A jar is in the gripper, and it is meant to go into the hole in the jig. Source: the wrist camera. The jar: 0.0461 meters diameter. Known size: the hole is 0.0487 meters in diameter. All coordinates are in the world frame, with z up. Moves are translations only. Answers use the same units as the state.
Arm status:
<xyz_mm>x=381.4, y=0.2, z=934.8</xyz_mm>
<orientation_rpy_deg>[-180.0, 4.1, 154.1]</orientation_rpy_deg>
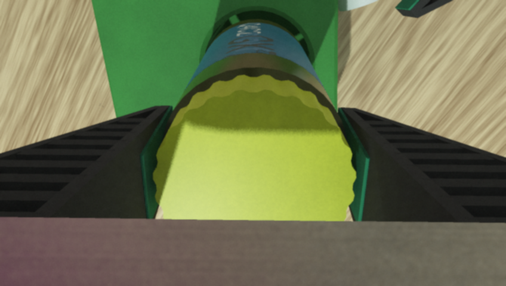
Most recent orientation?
[-180.0, 4.1, 154.1]
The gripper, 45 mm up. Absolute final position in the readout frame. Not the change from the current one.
x=381.4, y=0.2, z=979.8
